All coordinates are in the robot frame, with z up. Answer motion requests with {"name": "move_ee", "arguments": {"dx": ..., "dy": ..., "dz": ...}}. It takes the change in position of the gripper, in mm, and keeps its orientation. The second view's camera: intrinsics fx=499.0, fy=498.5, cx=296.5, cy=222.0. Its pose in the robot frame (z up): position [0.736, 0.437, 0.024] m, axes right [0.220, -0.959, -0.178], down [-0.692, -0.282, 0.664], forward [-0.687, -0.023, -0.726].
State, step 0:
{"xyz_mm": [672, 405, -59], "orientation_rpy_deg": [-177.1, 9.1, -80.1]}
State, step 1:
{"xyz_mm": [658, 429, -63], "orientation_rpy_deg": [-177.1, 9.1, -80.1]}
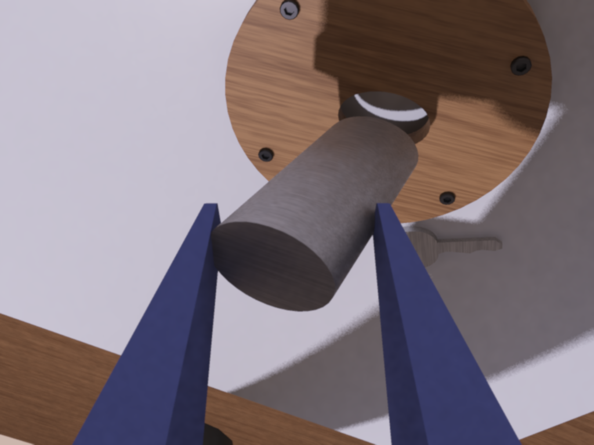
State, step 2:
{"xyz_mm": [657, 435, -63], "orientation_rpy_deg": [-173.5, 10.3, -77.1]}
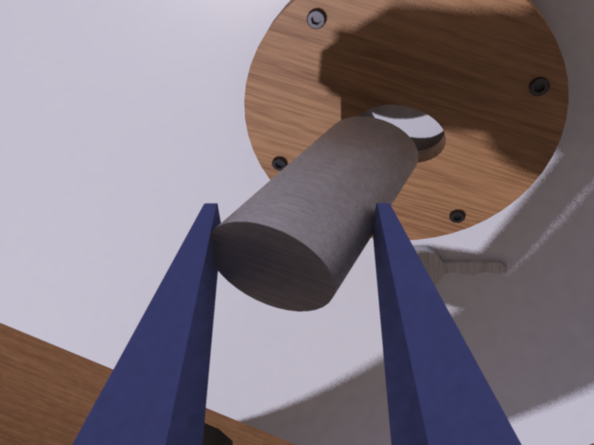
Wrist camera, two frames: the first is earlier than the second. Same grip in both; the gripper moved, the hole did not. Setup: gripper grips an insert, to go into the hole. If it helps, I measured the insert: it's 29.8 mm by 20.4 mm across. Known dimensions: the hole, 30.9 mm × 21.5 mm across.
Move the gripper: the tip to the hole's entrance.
{"name": "move_ee", "arguments": {"dx": -2, "dy": -10, "dz": -16}}
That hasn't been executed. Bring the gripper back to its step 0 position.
{"name": "move_ee", "arguments": {"dx": 15, "dy": -30, "dz": 4}}
